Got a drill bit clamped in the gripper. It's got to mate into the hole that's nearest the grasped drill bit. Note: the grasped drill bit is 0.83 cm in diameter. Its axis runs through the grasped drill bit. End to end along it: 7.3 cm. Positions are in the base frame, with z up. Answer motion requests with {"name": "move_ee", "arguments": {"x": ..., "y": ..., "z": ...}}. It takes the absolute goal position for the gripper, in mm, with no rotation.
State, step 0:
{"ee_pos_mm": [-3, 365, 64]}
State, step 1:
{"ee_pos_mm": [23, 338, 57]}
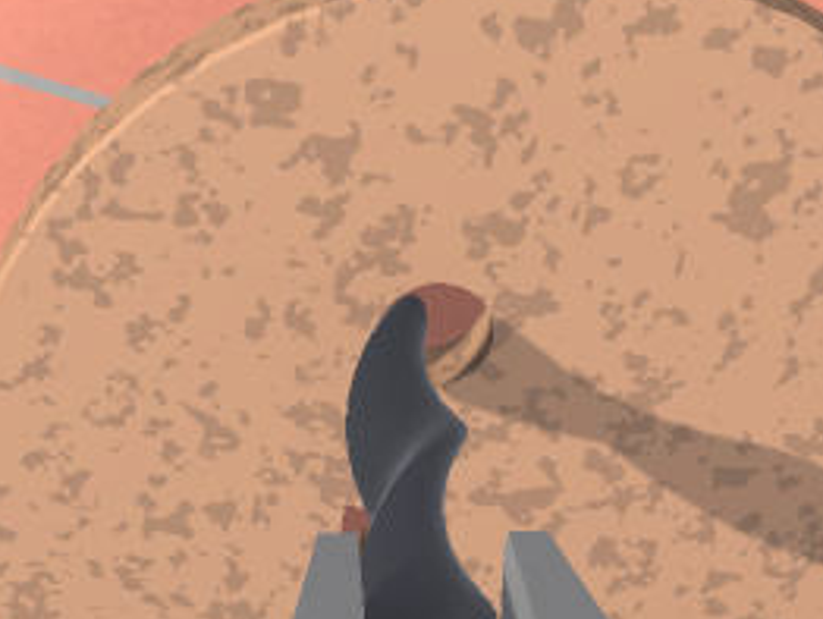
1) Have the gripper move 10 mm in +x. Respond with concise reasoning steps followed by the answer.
Now at [23, 338, 57]
Move by [10, 0, 0]
x: 23 + 10 = 33
y: 338 + 0 = 338
z: 57 + 0 = 57
Answer: {"name": "move_ee", "arguments": {"x": 33, "y": 338, "z": 57}}
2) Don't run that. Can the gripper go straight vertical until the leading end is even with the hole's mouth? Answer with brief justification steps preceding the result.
Now at [23, 338, 57]
Move by [0, 0, -4]
x: 23 + 0 = 23
y: 338 + 0 = 338
z: 57 - 4 = 53
Answer: {"name": "move_ee", "arguments": {"x": 23, "y": 338, "z": 53}}
